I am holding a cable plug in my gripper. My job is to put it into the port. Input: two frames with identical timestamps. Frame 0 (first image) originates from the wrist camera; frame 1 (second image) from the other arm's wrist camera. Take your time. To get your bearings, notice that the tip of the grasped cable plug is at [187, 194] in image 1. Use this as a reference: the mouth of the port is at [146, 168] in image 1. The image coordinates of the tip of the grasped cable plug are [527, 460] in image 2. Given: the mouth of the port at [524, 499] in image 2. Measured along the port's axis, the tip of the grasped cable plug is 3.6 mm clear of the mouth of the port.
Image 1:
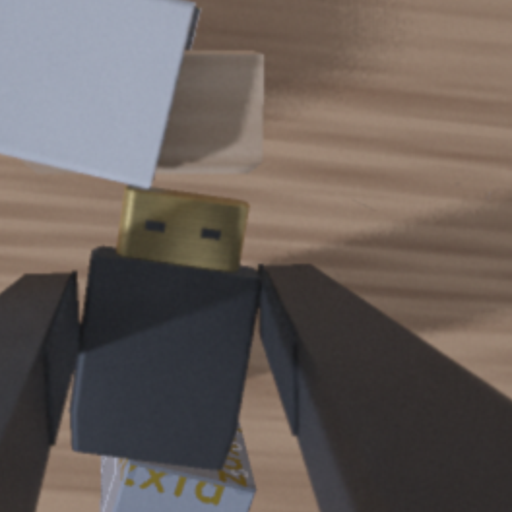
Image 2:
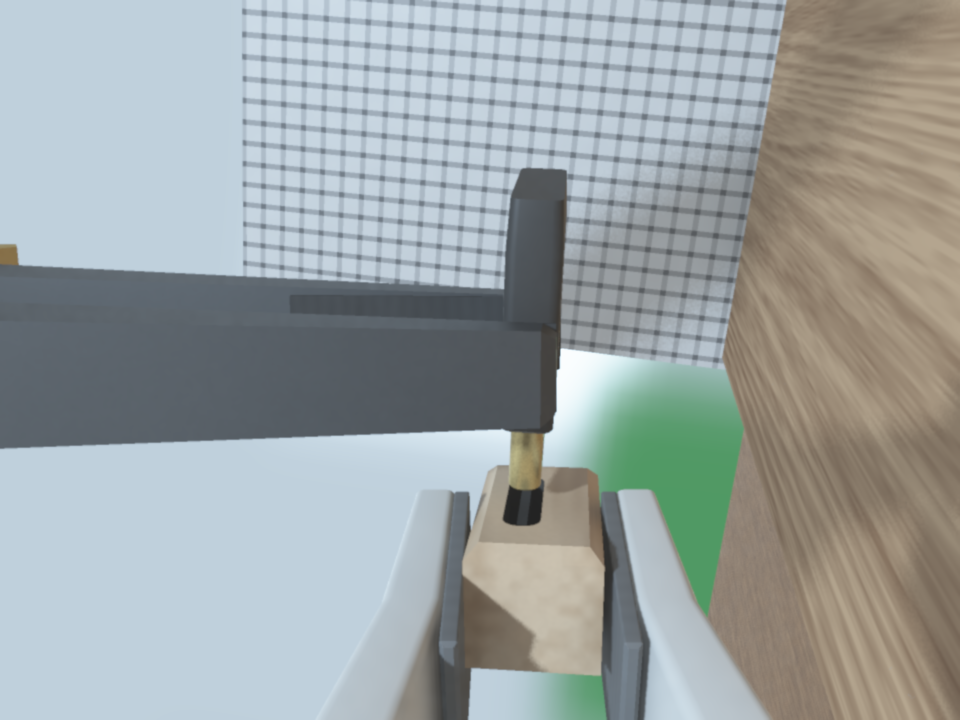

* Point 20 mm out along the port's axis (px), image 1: [146, 307]
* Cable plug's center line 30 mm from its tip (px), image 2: [537, 254]
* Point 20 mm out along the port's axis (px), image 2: [526, 356]
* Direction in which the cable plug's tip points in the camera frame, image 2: [-0.02, 0.93, 0.36]
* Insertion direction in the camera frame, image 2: [0.00, 0.98, 0.22]
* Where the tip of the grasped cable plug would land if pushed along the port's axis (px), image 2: [527, 484]
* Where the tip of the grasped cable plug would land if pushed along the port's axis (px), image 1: [187, 168]
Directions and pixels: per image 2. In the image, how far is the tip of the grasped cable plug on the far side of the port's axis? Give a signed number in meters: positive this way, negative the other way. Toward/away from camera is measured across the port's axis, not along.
0.0058
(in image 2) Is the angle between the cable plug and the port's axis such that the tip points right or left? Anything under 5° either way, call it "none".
none
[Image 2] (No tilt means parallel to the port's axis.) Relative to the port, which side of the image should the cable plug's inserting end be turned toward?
Right
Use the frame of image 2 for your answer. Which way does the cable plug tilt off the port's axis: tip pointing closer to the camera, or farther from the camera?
Farther
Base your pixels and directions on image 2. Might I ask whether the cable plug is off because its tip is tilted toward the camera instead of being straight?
No
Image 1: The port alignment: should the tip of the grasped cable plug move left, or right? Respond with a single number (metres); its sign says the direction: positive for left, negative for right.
0.0058
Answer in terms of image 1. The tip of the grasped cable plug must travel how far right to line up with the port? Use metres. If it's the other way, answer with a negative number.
-0.0058
